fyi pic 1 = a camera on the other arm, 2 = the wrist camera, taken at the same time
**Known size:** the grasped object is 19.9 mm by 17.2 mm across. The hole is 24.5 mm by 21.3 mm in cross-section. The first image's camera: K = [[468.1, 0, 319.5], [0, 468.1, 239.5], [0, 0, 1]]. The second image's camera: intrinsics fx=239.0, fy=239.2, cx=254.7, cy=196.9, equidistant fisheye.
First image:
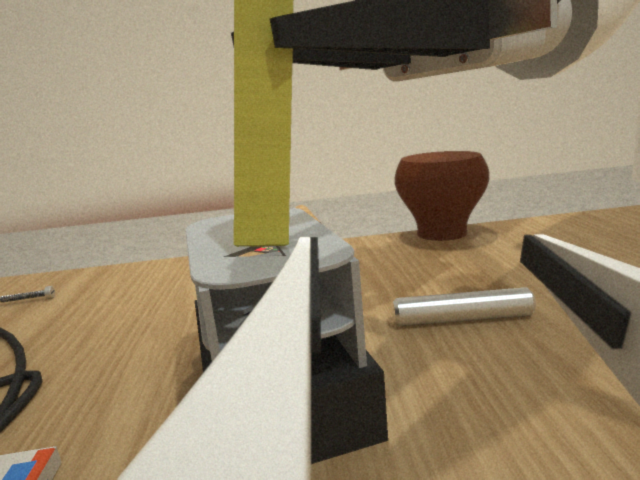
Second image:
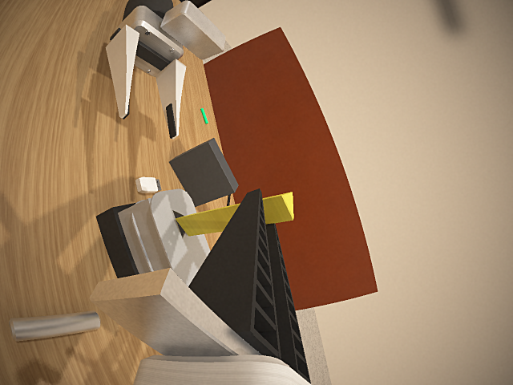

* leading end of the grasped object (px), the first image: [259, 244]
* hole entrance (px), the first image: [260, 250]
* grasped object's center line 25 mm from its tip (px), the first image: [260, 176]
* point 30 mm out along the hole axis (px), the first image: [249, 169]
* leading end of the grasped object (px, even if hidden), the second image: [184, 223]
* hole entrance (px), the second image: [182, 222]
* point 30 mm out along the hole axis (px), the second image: [211, 212]
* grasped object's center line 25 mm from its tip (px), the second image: [206, 218]
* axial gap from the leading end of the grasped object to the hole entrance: 2 mm
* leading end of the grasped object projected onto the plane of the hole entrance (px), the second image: [182, 223]
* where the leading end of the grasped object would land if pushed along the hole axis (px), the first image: [260, 249]
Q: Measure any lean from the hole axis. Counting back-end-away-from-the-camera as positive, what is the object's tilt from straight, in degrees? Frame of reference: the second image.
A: -9 degrees
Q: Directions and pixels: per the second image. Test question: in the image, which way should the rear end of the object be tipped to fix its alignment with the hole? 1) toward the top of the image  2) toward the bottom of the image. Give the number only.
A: 1
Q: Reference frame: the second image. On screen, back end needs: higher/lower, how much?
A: Higher, 5°
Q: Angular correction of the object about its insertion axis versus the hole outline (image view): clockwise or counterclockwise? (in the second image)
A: clockwise
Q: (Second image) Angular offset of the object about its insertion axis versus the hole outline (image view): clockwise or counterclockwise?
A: counterclockwise
